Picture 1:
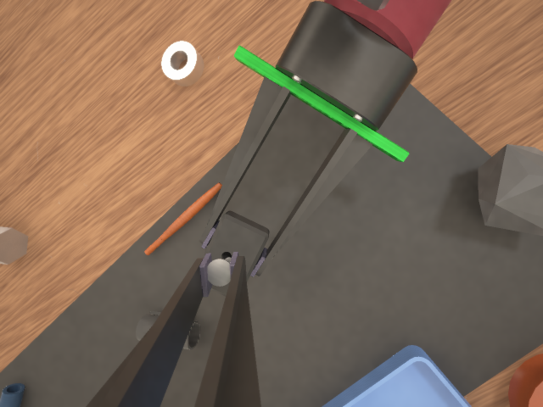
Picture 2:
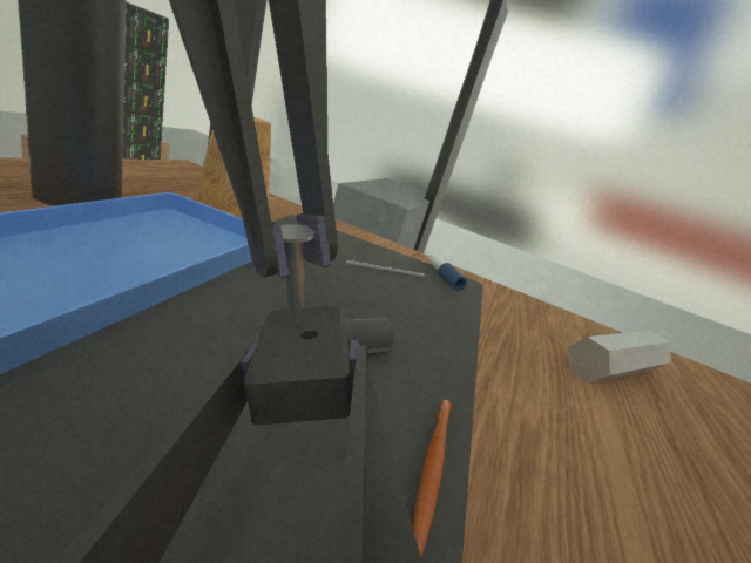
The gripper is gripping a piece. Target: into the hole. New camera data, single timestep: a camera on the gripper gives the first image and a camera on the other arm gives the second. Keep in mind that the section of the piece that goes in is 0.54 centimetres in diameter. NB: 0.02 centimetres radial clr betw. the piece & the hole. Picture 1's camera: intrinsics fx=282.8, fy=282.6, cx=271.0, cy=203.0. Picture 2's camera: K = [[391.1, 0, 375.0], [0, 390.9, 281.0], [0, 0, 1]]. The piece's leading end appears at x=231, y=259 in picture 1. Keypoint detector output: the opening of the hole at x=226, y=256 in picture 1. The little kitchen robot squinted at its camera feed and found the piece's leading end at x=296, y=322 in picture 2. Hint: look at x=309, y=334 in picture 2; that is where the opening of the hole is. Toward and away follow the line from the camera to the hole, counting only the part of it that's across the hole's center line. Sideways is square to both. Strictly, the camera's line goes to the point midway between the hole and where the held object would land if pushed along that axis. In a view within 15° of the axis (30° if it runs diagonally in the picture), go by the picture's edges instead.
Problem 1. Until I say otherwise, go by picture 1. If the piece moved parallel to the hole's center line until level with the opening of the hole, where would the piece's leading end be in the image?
x=233, y=256
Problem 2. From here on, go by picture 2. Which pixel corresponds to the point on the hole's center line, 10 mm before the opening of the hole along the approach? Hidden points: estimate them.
x=306, y=306
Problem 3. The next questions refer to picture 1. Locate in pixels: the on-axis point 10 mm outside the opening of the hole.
x=223, y=262
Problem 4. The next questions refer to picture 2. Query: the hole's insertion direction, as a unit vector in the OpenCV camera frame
[0.02, 0.93, 0.37]
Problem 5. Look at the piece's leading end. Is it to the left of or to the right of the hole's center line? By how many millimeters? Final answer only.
3.6 mm left
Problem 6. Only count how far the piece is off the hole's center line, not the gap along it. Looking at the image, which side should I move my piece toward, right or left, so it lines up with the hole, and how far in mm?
Right, 3.6 mm
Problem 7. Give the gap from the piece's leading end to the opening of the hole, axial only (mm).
5.7
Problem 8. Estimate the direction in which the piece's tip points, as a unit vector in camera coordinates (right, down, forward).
[-0.07, 0.89, 0.45]
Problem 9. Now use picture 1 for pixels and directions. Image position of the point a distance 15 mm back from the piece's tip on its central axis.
x=226, y=265
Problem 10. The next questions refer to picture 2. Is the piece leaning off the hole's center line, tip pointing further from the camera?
yes
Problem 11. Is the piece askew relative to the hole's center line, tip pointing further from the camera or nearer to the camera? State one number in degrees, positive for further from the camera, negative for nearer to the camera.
6.1
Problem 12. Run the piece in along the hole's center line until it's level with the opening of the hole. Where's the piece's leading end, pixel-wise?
x=298, y=338
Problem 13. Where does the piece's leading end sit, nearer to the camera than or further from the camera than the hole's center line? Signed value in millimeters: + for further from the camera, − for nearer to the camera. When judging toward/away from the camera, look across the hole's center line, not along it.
-1.5
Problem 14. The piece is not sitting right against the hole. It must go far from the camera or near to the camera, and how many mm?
Far from the camera, by 1.5 mm.
